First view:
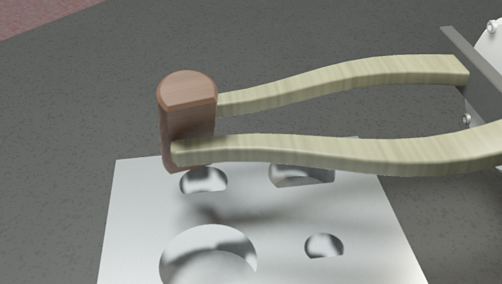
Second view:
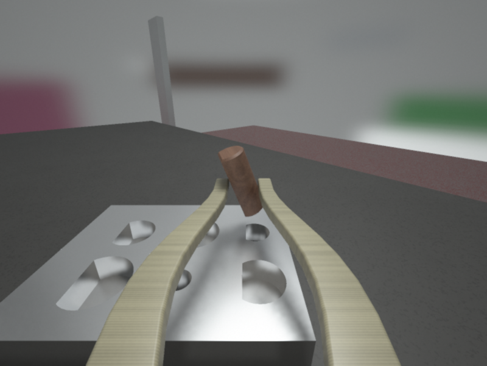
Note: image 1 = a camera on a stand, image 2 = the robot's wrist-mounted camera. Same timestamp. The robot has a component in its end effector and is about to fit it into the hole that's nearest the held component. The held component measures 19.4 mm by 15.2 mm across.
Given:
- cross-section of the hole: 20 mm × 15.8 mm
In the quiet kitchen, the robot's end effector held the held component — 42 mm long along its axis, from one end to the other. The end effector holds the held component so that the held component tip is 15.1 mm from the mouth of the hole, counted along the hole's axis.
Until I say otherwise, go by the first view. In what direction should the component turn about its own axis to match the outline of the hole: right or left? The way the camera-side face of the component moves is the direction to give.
Left

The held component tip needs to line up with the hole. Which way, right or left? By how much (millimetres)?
Right, 5.0 mm

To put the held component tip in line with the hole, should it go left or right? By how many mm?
Right, 5.0 mm

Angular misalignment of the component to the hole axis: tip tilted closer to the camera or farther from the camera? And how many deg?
Farther, 20 degrees

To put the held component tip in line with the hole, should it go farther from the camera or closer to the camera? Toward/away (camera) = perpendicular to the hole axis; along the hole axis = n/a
Farther

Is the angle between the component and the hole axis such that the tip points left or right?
Left

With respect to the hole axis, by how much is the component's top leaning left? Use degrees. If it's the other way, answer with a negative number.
-5
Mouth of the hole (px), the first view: (203, 182)
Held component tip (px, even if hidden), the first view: (187, 159)
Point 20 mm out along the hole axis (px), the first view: (198, 143)
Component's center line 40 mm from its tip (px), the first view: (187, 94)
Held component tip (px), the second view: (250, 208)
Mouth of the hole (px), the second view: (254, 231)
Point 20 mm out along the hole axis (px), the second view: (255, 205)
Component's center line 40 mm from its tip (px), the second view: (228, 155)
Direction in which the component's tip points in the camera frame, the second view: [0.34, 0.82, 0.46]
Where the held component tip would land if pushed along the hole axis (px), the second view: (250, 227)
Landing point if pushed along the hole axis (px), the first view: (191, 187)

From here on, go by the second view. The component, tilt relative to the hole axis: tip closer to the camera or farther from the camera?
Farther

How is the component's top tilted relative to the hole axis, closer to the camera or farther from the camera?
Closer

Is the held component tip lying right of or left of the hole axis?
Left
